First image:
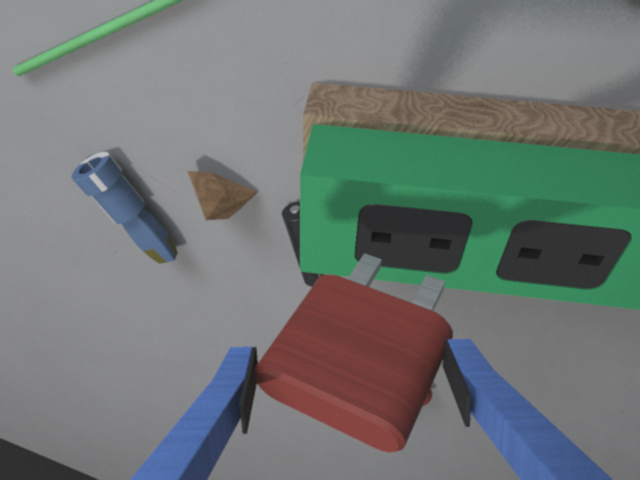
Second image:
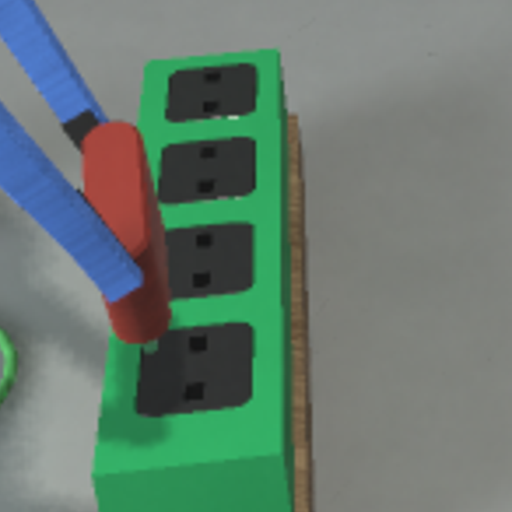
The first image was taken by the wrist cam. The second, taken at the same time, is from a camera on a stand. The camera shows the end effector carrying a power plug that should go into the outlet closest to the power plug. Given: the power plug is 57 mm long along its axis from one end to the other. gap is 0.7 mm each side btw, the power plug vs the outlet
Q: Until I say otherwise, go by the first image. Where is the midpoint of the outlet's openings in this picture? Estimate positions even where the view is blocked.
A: (410, 240)

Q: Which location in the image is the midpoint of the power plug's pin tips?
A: (403, 270)

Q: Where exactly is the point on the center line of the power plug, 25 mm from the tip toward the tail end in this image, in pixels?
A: (372, 324)

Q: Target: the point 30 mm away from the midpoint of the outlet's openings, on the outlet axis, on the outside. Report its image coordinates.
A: (409, 303)

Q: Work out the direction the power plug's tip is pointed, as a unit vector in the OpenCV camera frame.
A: [0.47, -0.63, 0.62]

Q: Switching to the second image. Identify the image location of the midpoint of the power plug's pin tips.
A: (148, 310)

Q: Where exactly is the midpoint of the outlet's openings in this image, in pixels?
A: (195, 367)

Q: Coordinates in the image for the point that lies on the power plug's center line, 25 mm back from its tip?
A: (134, 258)

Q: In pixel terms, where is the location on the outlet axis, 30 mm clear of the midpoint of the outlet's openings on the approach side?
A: (181, 281)

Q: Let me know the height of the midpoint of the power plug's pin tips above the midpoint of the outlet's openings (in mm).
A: 24.1

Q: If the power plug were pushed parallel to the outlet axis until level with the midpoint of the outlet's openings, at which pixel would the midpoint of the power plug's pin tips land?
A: (160, 378)

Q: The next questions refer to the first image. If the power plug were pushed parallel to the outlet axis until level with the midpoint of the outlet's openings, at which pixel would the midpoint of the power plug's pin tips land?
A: (405, 220)

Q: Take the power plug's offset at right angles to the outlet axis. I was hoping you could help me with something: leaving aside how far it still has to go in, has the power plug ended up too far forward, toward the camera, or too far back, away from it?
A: forward

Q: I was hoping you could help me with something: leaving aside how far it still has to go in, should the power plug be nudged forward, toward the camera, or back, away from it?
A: back

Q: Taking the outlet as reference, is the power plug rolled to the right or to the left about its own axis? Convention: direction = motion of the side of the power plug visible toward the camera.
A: Left

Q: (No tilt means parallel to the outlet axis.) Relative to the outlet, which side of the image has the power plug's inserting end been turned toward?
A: Right

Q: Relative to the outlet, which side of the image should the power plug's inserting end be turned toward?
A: Left

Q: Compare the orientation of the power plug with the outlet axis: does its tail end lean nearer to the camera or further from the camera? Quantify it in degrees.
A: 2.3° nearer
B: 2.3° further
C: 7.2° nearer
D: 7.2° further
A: A

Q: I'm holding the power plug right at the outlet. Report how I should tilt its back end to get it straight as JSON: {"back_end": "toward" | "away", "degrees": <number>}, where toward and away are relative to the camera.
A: {"back_end": "away", "degrees": 2.3}

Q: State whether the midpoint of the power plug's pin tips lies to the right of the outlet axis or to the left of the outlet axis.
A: Left

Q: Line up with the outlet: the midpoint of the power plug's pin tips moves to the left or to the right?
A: Right

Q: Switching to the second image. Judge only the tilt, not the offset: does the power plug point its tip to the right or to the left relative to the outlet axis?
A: Right

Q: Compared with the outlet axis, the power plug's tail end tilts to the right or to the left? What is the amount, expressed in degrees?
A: 2.7° left

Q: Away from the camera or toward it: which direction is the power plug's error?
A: Toward the camera.

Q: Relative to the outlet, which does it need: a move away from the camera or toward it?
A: away
